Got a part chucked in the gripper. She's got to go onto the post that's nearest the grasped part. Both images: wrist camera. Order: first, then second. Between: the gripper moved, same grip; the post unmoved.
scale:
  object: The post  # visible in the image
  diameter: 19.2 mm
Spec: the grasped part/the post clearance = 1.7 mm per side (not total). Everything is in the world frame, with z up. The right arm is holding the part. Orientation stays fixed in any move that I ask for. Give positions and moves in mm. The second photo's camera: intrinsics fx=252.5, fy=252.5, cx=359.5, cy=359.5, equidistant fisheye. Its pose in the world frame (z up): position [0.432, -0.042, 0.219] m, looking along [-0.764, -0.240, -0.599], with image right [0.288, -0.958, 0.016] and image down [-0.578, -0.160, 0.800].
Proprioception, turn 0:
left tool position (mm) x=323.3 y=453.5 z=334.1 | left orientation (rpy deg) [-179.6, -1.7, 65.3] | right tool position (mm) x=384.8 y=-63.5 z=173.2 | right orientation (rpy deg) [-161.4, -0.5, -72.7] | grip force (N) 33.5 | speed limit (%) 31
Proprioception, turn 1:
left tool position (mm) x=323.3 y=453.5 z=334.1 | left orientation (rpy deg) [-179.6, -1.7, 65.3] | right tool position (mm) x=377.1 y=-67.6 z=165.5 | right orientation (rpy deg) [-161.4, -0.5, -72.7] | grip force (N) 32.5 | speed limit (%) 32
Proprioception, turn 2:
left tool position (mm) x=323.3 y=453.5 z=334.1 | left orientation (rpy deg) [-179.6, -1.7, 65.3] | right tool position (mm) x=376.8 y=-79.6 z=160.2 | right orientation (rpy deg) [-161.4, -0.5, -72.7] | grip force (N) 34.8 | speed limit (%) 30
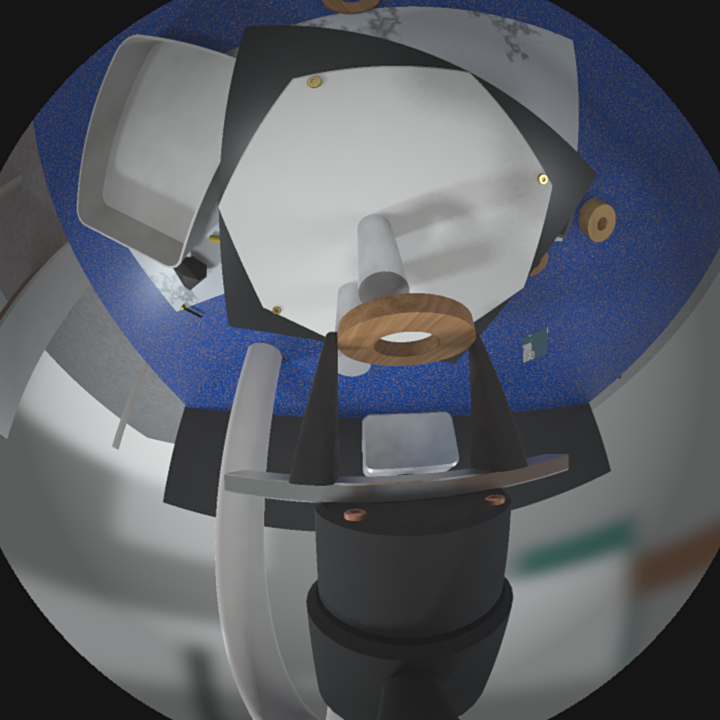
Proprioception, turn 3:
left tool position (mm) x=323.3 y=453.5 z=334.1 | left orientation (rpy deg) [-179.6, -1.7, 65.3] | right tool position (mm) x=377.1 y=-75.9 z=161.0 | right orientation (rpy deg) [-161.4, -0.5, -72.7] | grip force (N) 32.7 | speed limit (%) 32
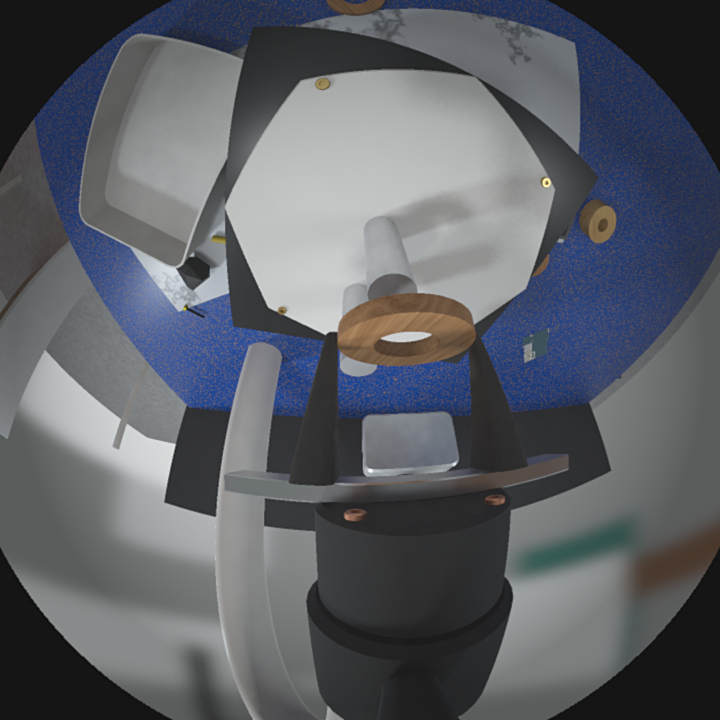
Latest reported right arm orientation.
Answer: [-161.4, -0.5, -72.7]
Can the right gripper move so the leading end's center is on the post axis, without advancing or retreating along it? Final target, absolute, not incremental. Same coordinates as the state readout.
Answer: x=378.1 y=-72.6 z=161.0
